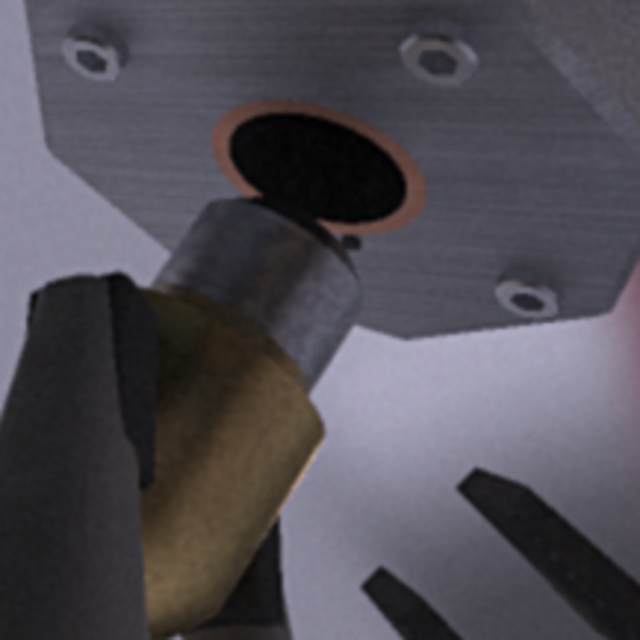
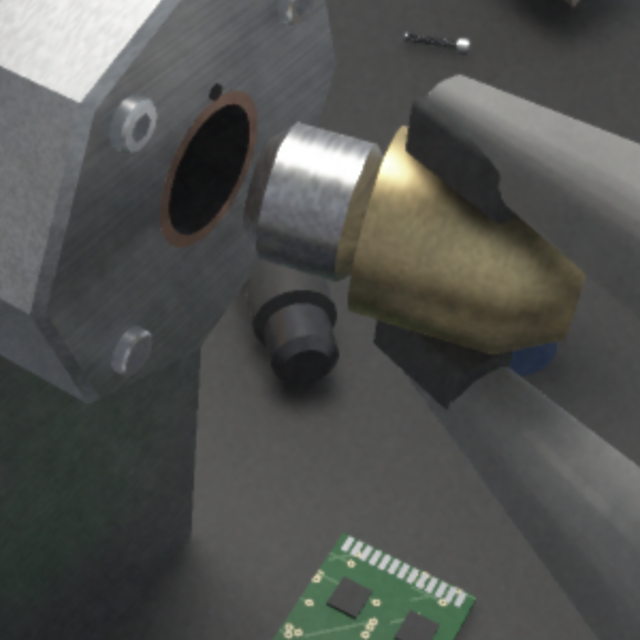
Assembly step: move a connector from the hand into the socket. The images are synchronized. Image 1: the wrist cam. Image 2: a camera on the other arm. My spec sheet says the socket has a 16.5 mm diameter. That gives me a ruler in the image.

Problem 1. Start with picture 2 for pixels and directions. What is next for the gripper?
Tilt the connector's rear end 9° toward the bottom of the picture and 11° to the near side, pivoting on its tip. Move the connector 0.8 mm toward the bottom of the picture and 0.5 mm to the far side. Then guide it straight in.
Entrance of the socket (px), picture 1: x=316, y=170
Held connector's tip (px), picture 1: x=296, y=238
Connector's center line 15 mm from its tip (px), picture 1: x=205, y=376
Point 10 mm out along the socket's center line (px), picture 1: x=283, y=262
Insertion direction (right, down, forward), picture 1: [0.37, -0.78, 0.50]
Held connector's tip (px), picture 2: x=260, y=185
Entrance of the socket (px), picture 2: x=210, y=170
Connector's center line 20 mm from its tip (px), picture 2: x=428, y=234
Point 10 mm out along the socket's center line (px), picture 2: x=282, y=203
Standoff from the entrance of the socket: 6.8 mm
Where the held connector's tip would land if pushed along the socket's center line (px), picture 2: x=211, y=163
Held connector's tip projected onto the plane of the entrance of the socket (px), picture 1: x=317, y=176
